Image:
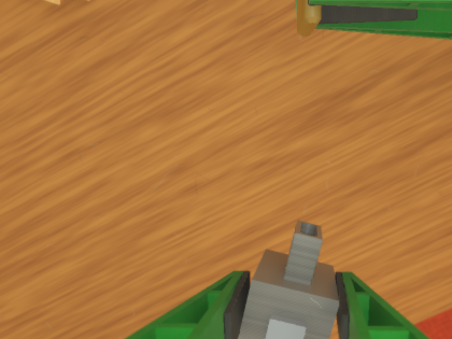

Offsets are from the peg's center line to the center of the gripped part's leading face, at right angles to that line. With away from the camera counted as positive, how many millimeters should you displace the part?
4.5 mm
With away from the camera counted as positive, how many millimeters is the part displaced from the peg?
-4.5 mm
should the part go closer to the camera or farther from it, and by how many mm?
farther from the camera, 4.5 mm
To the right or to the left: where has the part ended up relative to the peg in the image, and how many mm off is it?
To the right, 0.8 mm
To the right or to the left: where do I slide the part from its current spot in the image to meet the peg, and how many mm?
To the left, 0.8 mm
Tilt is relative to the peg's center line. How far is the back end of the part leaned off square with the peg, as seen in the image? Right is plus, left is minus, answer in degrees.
-14°
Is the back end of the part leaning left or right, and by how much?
Left, 14°
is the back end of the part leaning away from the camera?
no
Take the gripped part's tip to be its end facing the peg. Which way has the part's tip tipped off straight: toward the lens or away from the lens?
Away from the lens, by 3°.
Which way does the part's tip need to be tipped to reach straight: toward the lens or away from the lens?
Toward the lens, by 3°.
